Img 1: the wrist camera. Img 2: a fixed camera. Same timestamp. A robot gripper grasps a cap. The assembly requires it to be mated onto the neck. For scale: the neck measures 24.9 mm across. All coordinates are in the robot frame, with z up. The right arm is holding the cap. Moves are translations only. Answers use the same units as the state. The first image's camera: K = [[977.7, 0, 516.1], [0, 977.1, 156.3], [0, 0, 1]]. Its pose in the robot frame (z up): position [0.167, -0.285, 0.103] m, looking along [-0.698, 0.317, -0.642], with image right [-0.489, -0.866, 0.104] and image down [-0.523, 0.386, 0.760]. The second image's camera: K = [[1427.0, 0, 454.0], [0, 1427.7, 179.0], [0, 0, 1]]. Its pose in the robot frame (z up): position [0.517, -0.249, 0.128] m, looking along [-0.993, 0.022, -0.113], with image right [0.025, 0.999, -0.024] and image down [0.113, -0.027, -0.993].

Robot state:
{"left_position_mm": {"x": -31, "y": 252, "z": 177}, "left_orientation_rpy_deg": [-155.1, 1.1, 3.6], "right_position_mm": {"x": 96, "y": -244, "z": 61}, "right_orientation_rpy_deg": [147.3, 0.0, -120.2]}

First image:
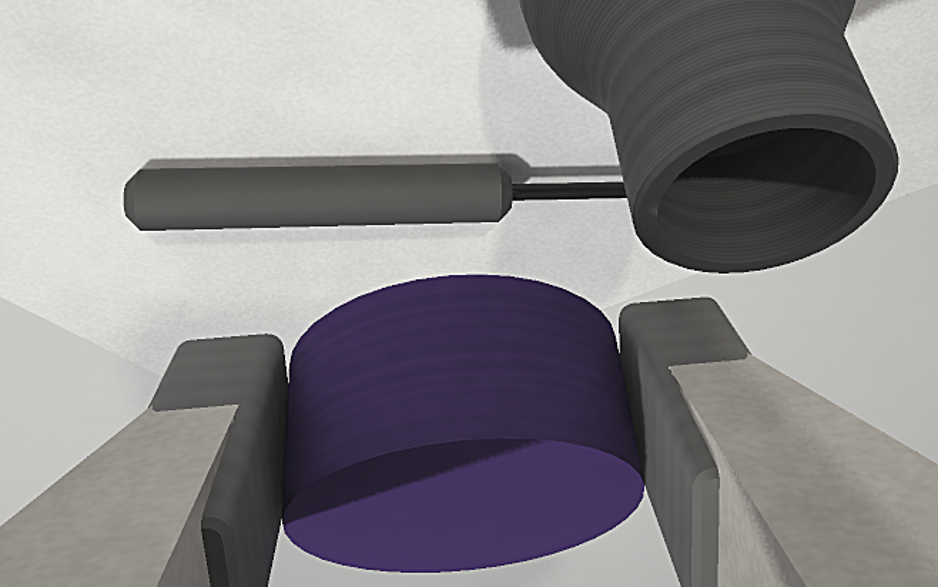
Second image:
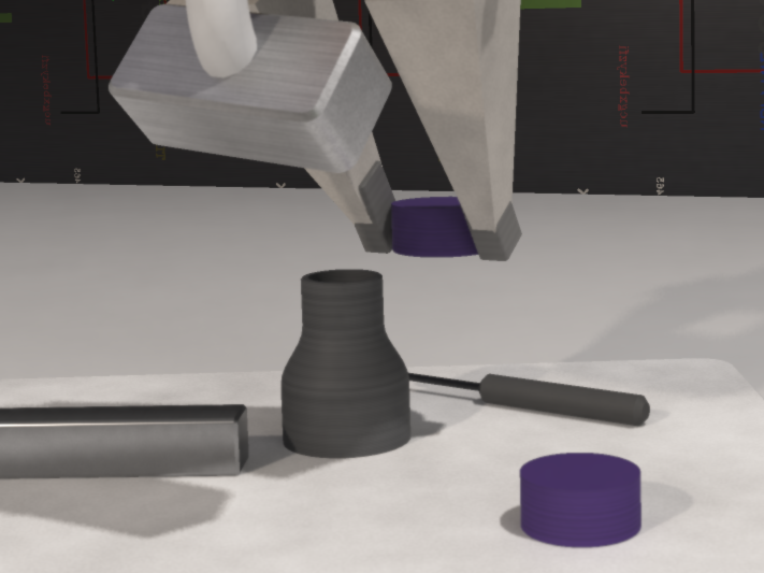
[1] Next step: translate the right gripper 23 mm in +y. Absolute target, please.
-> {"x": 96, "y": -221, "z": 61}
